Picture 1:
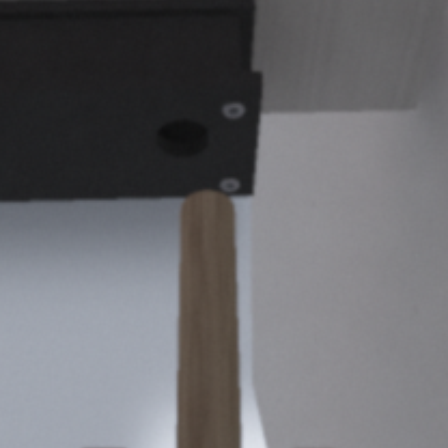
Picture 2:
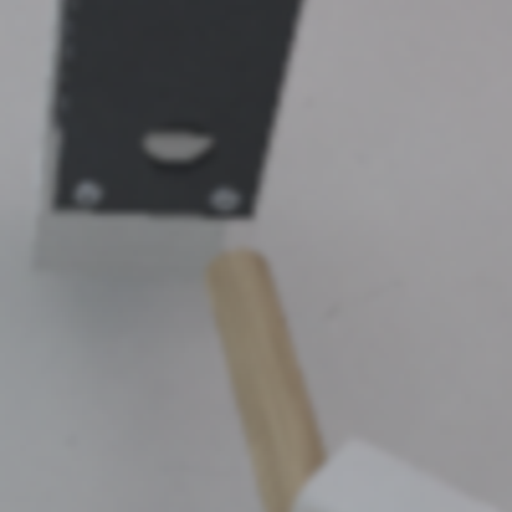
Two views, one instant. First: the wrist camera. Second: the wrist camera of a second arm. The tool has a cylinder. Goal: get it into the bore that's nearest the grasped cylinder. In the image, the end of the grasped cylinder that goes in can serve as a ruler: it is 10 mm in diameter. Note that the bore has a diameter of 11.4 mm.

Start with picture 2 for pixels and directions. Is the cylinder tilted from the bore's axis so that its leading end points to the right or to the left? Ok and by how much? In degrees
6° left
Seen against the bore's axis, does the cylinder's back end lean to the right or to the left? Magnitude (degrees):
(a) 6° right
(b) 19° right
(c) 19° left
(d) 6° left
a
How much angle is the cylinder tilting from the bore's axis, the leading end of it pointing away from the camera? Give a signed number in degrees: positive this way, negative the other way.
1
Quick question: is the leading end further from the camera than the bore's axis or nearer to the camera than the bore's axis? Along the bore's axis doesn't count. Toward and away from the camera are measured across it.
further
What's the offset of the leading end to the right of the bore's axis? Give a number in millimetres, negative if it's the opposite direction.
7.1
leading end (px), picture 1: [207, 210]
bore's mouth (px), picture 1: [182, 139]
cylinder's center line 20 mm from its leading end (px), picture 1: [208, 297]
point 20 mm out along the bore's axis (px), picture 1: [185, 218]
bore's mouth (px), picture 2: [178, 148]
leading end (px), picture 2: [236, 272]
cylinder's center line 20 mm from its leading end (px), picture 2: [262, 366]
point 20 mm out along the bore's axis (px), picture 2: [185, 232]
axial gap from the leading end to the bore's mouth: 24.2 mm
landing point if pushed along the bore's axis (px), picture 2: [225, 169]
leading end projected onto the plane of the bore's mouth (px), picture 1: [203, 110]
